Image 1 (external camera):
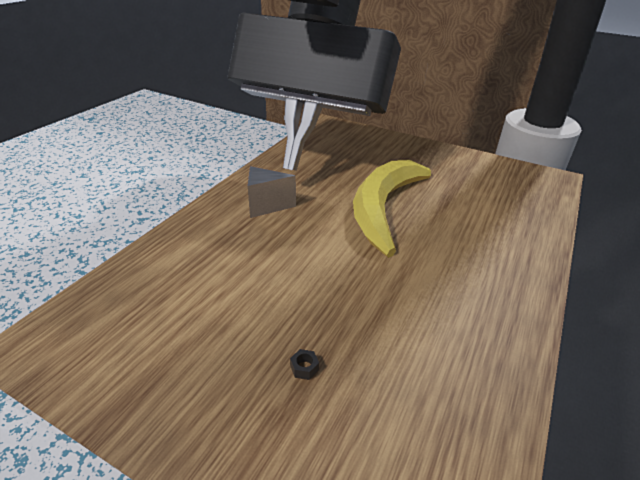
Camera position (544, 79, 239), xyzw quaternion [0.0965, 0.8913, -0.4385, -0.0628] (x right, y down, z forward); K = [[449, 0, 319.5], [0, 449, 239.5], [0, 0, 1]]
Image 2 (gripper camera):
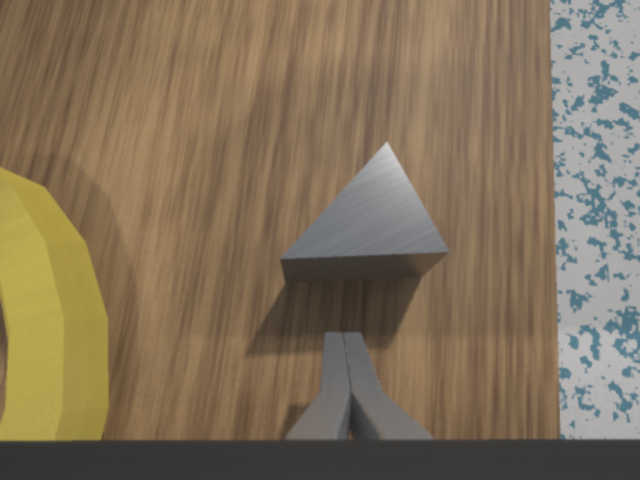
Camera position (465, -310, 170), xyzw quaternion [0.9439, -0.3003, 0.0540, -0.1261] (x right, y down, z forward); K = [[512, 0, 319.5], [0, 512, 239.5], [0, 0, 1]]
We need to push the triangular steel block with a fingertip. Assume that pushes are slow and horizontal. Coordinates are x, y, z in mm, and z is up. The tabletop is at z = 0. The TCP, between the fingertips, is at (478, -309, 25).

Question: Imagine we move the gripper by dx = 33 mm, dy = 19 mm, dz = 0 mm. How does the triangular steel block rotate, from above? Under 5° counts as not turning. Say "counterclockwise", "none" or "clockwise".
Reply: counterclockwise

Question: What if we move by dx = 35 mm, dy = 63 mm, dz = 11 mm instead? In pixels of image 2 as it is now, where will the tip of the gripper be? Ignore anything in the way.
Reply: (314, 99)

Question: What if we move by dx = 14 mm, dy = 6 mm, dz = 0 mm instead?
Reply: (369, 303)

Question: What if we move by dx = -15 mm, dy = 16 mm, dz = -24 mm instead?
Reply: (272, 341)

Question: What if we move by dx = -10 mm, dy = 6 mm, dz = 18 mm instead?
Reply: (299, 348)
